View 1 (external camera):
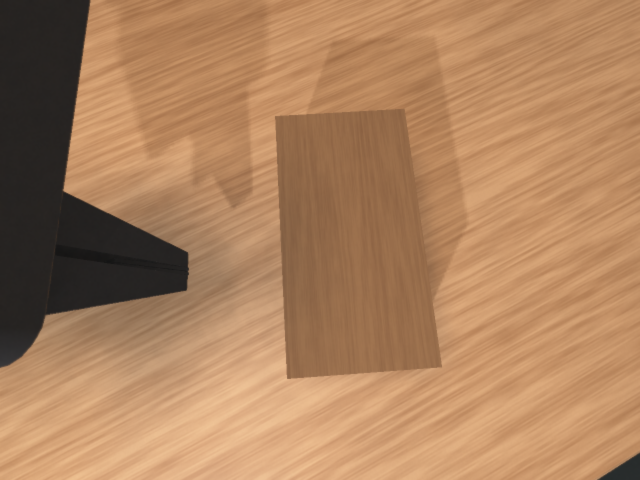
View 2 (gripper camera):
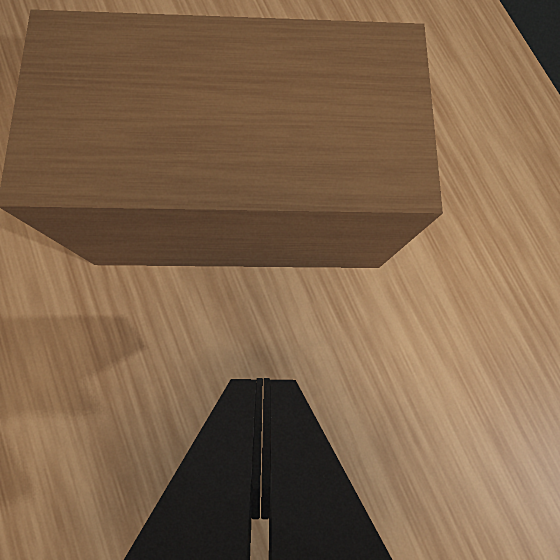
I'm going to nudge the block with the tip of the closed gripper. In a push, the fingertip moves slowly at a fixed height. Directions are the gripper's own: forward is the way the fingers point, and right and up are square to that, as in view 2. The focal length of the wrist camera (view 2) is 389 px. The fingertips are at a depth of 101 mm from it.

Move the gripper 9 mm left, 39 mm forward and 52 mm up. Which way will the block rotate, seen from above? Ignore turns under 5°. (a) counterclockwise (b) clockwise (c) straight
c

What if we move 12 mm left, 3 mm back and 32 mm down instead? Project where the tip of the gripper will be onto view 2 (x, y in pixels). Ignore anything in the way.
(218, 487)

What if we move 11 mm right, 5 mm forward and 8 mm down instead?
(300, 403)

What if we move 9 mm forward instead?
(263, 370)
